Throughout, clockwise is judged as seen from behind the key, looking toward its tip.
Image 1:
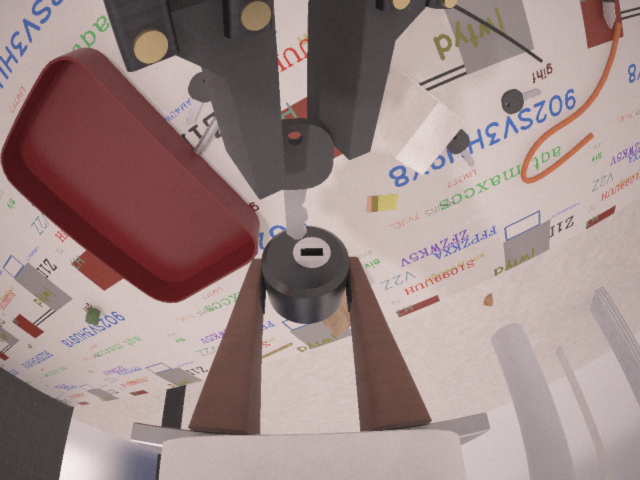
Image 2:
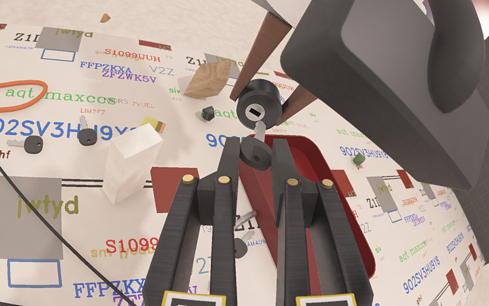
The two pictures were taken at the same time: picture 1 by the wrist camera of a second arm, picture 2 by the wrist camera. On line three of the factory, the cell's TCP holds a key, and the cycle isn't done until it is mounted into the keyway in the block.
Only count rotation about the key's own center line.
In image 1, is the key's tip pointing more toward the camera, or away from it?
away
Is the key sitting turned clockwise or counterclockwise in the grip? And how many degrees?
clockwise, 26 degrees
